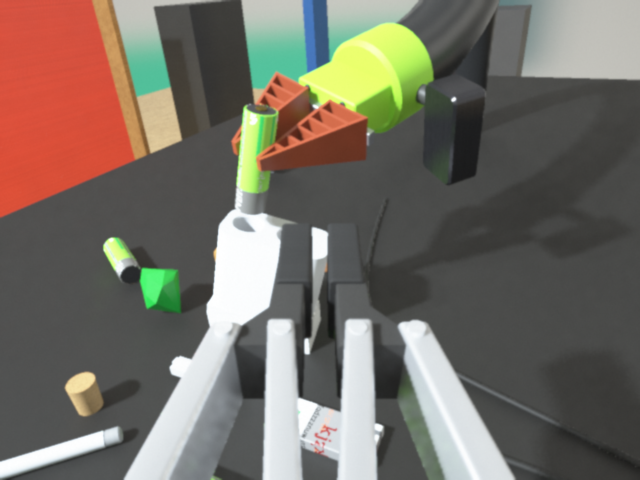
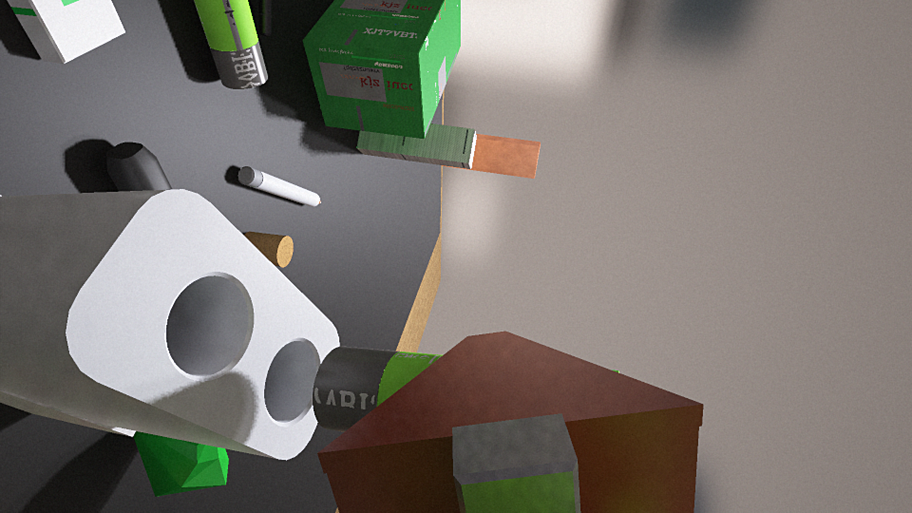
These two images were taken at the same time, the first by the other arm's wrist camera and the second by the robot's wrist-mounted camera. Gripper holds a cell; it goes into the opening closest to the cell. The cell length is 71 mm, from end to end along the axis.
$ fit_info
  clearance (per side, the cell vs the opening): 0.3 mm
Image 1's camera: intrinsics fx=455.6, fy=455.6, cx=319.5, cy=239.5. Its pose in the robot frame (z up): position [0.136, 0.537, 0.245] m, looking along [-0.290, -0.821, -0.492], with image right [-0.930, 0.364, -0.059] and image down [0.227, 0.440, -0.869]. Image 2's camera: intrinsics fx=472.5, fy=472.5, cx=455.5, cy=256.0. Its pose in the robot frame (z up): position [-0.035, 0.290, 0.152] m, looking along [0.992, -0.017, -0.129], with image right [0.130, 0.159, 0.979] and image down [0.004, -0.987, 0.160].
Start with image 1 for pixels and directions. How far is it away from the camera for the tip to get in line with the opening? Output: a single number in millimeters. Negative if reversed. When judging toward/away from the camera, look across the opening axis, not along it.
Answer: -0.1
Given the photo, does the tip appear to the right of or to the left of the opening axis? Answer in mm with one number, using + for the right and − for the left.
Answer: 0.1
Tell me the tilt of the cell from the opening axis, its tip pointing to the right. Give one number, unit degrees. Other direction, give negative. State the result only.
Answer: 0
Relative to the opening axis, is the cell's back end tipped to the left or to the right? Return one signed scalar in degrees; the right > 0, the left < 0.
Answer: 0
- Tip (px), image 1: (250, 207)
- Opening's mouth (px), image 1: (248, 223)
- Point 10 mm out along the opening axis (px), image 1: (249, 211)
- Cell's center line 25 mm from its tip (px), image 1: (253, 175)
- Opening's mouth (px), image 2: (295, 381)
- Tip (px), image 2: (335, 386)
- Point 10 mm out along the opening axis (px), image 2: (326, 385)
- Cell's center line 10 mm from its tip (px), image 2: (369, 390)
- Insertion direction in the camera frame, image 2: [-0.94, -0.02, 0.33]
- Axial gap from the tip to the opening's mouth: 12.9 mm
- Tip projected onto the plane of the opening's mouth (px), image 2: (294, 381)
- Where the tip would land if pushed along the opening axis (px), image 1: (248, 223)
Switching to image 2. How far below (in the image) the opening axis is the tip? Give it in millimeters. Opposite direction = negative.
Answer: 0.1
